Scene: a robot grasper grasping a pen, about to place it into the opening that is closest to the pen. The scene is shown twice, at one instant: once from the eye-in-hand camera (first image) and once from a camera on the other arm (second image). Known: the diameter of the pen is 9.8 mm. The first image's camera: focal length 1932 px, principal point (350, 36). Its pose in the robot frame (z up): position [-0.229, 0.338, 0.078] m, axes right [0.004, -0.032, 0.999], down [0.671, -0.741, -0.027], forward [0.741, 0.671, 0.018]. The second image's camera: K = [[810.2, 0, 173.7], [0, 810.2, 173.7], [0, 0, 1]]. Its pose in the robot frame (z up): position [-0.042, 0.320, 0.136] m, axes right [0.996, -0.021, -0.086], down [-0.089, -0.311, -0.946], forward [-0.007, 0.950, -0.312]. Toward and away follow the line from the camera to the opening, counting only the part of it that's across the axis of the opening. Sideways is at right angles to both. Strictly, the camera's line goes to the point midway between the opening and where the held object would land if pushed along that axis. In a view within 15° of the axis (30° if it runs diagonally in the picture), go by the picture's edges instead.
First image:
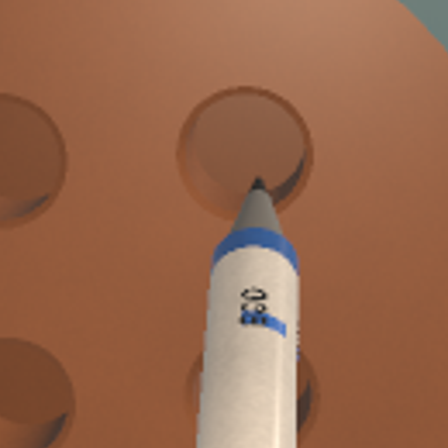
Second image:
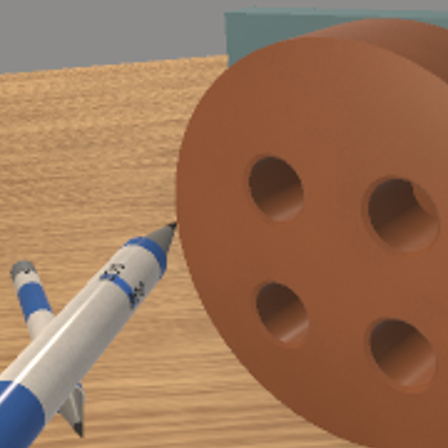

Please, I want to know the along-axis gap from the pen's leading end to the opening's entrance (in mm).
34 mm

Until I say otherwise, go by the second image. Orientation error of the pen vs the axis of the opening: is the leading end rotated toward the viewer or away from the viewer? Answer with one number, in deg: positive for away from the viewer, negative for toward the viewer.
20.7

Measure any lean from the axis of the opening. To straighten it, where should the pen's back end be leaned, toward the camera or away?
It should be leaned away from the camera.

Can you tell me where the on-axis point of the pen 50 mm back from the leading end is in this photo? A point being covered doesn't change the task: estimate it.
(71, 343)

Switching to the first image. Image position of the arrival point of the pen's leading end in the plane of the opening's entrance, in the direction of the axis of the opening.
(265, 148)

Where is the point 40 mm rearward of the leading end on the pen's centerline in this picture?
(249, 382)

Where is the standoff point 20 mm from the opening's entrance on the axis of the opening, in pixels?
(239, 172)

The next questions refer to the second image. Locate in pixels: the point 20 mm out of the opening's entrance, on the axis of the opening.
(219, 216)

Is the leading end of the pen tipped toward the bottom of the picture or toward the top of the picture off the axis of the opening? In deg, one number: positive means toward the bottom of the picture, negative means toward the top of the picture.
-12.1

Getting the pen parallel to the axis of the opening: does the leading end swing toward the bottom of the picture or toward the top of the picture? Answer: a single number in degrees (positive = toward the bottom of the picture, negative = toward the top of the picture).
12.1

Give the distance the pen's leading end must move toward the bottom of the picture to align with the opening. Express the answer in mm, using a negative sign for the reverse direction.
3

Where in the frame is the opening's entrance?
(272, 190)

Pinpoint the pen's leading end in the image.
(174, 224)

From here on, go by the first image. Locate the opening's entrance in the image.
(244, 154)

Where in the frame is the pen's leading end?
(258, 180)

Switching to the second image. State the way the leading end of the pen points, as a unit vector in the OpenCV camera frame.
[0.33, -0.33, 0.88]

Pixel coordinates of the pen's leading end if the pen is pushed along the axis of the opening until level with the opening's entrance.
(269, 179)
